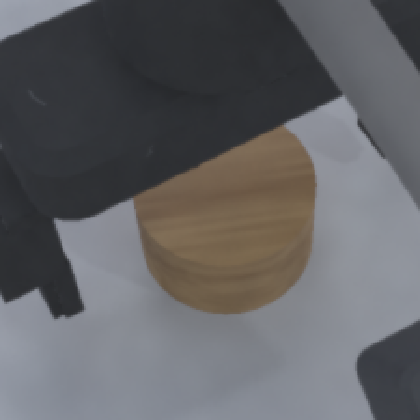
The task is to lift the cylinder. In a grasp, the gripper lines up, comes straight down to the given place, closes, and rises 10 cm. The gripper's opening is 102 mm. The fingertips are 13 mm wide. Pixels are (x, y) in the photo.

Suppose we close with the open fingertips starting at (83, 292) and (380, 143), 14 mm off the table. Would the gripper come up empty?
No
